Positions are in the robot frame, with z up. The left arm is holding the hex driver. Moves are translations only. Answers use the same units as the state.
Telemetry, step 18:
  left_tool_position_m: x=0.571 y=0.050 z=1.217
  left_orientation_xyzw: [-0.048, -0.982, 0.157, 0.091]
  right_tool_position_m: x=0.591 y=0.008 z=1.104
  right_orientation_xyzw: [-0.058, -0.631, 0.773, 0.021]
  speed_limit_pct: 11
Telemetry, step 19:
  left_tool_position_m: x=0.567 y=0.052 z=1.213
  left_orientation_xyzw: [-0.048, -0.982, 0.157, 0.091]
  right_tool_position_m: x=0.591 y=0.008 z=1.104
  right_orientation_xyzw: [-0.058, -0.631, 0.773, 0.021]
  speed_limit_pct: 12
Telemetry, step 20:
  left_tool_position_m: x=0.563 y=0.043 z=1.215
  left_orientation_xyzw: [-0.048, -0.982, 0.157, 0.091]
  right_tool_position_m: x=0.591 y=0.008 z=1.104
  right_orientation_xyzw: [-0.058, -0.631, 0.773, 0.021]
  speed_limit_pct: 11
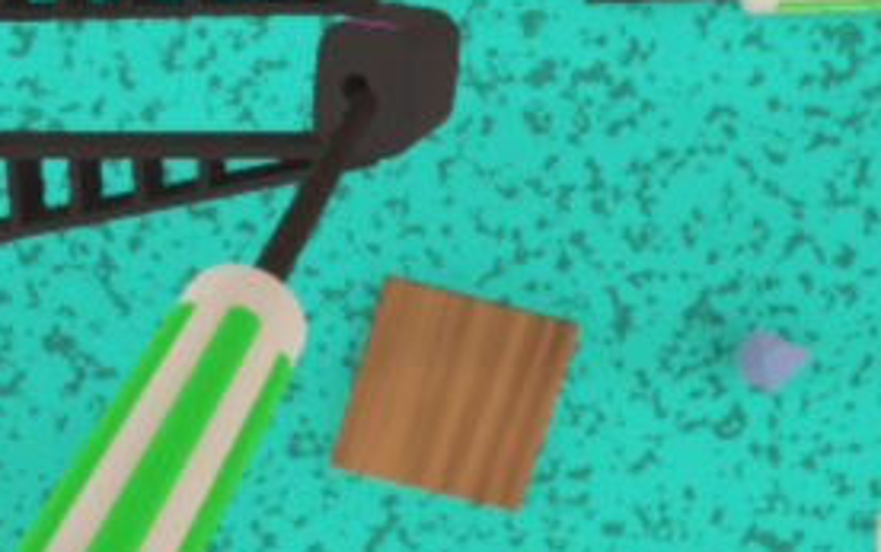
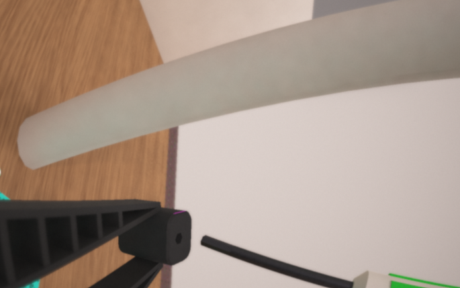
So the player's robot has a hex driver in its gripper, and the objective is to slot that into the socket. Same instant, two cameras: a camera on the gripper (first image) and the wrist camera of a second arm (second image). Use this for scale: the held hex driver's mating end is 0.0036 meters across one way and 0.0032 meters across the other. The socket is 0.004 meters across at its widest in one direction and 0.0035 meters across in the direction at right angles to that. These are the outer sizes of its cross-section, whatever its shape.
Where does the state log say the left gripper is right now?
x=0.563 y=0.043 z=1.215

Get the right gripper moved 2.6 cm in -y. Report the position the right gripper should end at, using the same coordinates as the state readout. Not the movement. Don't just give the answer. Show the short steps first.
Now at x=0.591 y=0.008 z=1.104
Move by x=0.000 y=-0.026 z=0.000
x: 0.591 + 0.000 = 0.591
y: 0.008 - 0.026 = -0.018
z: 1.104 + 0.000 = 1.104
Answer: x=0.591 y=-0.018 z=1.104
